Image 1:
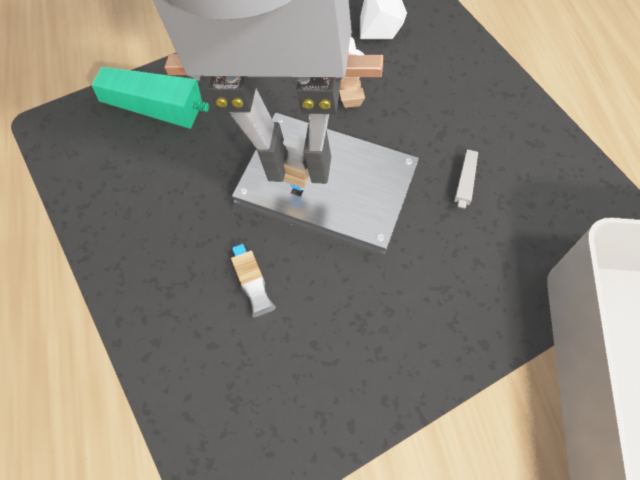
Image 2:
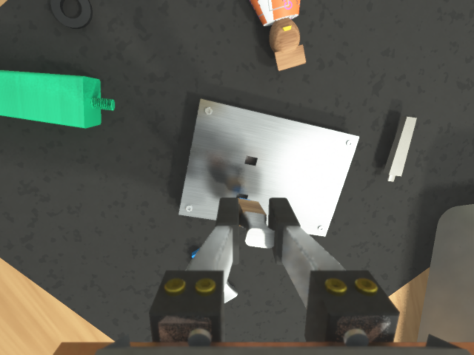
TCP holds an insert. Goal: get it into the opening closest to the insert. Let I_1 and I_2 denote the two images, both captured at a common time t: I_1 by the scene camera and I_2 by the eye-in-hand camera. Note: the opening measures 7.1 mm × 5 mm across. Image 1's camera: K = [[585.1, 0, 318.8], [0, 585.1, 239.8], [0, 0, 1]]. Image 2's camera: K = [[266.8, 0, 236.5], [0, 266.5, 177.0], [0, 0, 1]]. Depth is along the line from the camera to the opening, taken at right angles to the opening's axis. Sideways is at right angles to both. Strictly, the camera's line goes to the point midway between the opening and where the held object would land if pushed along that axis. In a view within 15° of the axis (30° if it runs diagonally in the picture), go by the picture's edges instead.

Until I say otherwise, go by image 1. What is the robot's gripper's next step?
It's lined up and straight, so guide it straight in.
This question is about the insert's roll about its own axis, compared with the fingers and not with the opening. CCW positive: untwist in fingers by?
+13°
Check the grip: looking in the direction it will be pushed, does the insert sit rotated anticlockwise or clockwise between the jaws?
It sits rotated clockwise between the jaws.
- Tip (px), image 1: (297, 186)
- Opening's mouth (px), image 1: (297, 191)
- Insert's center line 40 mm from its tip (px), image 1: (296, 147)
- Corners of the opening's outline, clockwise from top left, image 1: (293, 186), (303, 190), (300, 196), (290, 193)
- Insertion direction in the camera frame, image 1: [-0.02, 0.45, 0.89]
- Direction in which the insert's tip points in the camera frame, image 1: [-0.03, 0.45, 0.89]
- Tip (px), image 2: (244, 201)
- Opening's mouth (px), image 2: (241, 197)
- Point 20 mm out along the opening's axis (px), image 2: (247, 210)
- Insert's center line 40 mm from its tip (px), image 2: (259, 233)
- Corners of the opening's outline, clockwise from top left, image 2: (237, 193), (248, 195), (246, 202), (235, 200)
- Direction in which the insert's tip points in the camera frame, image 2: [-0.15, -0.28, 0.95]
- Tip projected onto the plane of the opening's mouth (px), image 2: (242, 198)
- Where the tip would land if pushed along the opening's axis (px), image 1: (297, 191)
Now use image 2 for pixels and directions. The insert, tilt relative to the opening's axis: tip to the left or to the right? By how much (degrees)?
0 degrees
